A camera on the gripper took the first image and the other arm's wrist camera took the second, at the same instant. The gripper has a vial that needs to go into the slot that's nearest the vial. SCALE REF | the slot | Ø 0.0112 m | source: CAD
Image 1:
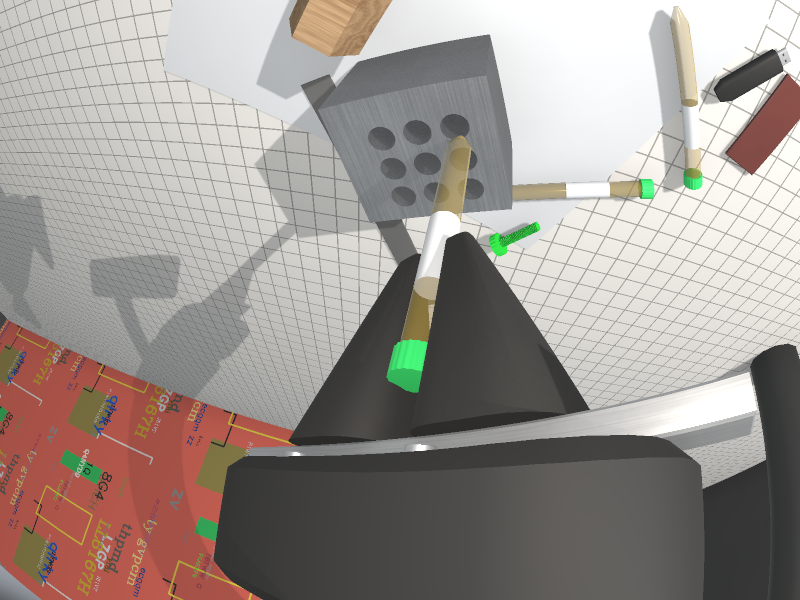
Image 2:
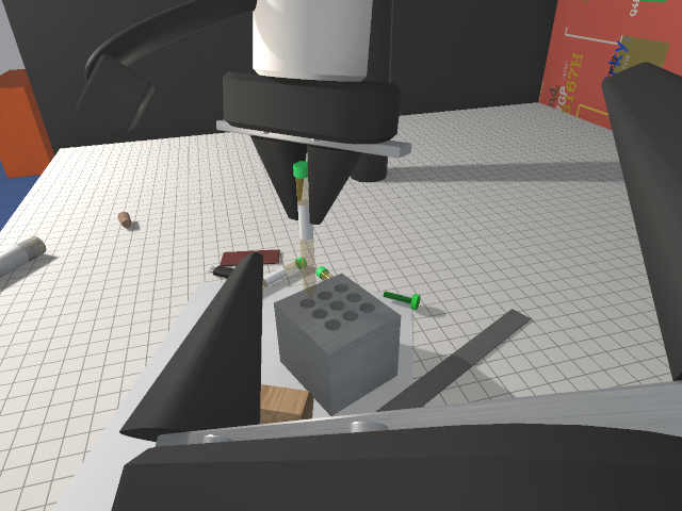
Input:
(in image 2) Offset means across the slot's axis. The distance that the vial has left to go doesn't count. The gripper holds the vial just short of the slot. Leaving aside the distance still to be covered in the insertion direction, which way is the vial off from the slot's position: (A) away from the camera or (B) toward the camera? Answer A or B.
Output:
A
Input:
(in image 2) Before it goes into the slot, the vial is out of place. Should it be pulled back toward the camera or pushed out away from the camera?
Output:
Pulled back
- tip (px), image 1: (460, 137)
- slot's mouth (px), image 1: (454, 126)
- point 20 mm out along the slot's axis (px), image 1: (448, 154)
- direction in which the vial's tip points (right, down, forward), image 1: [0.21, -0.77, 0.60]
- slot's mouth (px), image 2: (307, 303)
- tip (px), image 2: (310, 297)
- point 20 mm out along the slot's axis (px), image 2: (306, 280)
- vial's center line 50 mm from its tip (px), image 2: (306, 236)
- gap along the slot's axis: 2.8 mm
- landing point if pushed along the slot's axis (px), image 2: (310, 300)
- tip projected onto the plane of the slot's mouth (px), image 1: (461, 134)
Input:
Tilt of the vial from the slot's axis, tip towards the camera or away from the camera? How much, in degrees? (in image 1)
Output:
0.0 degrees
